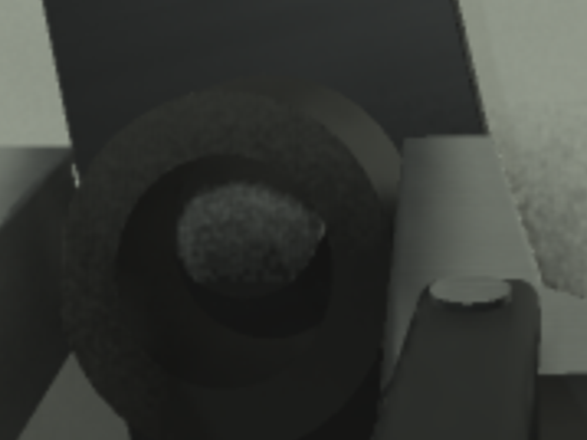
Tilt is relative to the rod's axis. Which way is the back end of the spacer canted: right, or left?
It's canted left.
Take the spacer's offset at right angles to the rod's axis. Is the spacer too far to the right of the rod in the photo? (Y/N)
Y
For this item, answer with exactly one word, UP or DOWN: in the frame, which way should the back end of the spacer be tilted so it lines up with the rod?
DOWN
